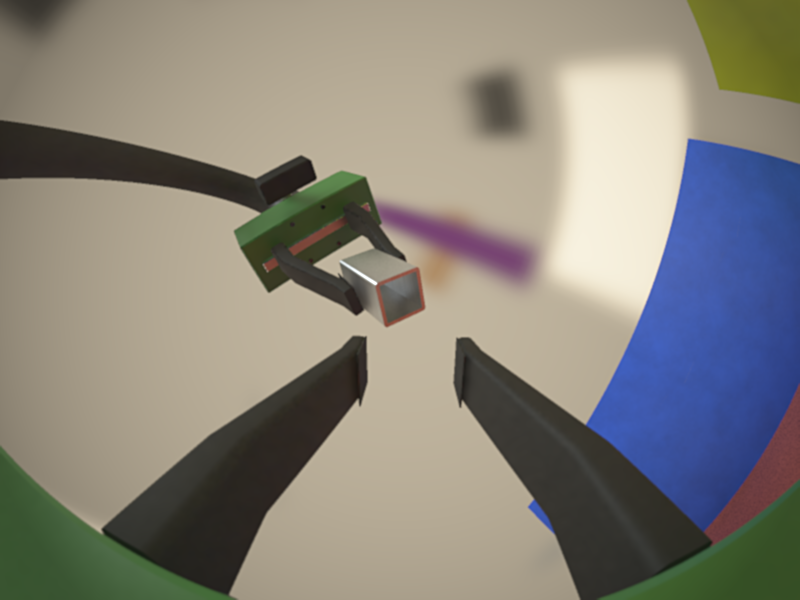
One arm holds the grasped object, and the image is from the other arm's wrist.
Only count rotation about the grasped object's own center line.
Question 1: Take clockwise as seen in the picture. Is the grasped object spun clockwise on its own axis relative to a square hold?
yes
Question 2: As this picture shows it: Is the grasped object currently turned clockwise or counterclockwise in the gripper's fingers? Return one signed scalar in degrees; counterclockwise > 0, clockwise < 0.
-12
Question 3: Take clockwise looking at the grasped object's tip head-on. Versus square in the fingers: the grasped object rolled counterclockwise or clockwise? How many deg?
12 degrees clockwise
